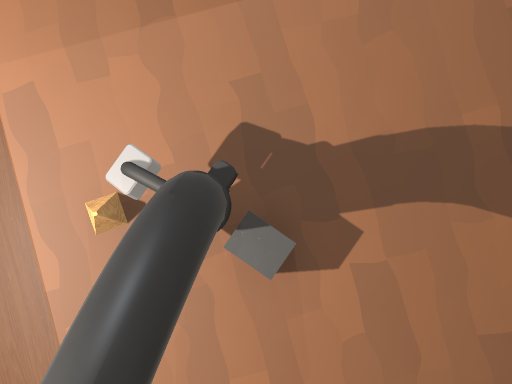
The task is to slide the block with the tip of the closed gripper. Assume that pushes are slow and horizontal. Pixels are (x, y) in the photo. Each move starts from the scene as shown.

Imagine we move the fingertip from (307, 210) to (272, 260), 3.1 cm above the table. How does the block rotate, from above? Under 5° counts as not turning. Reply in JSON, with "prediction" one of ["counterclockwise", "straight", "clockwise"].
{"prediction": "clockwise"}

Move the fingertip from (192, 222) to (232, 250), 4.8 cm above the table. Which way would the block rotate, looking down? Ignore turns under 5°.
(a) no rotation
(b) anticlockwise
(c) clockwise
b

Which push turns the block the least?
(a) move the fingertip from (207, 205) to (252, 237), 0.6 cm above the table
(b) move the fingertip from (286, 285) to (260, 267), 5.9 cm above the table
(a)
